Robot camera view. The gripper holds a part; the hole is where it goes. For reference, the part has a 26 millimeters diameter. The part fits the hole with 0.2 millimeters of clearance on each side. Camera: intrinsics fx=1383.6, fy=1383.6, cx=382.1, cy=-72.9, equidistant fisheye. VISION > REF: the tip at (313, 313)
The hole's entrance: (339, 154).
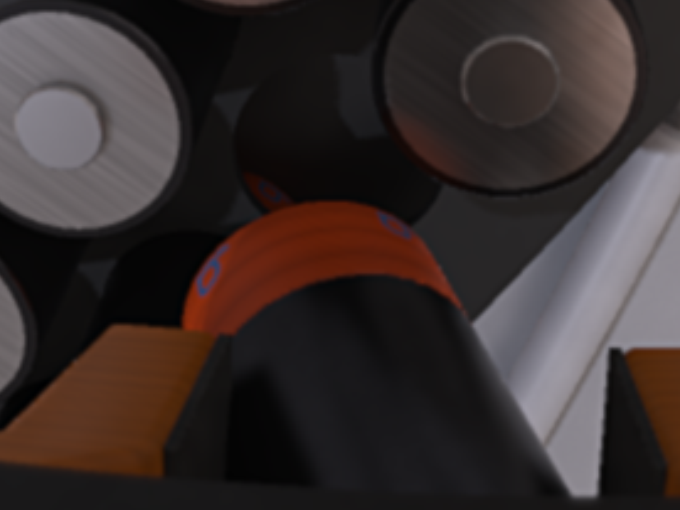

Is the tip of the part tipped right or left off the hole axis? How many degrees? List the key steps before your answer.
Tip at (313, 313)
20 mm back along its center line: (365, 438)
If it were straight, that would be at (293, 439)
The difference has a component of 71.6 px right
At about 11.6 px/mm, that's 71.6 / 11.6 = 6.2 mm
Its back end leans asin(6.2 / 20) = 18° that way, so its tip points left
Answer: 18° left

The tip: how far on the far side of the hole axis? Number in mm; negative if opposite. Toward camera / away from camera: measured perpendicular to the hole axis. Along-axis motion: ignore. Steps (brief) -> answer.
Tip at (313, 313), hole at (339, 154)
Gap along the axis ≈ 35.1 mm
Pushed straight in, it lands at (339, 153)
Its miss has a component of 0.9 px towards the camera
Scale that way ≈ 7.31 px/mm
Offset = 0.9 / 7.31 = 0.1 mm
Answer: -0.1
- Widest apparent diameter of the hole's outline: 217 px
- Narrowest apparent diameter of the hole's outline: 191 px
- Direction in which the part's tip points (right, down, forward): [-0.27, -0.31, 0.91]
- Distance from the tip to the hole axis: 0.1 mm
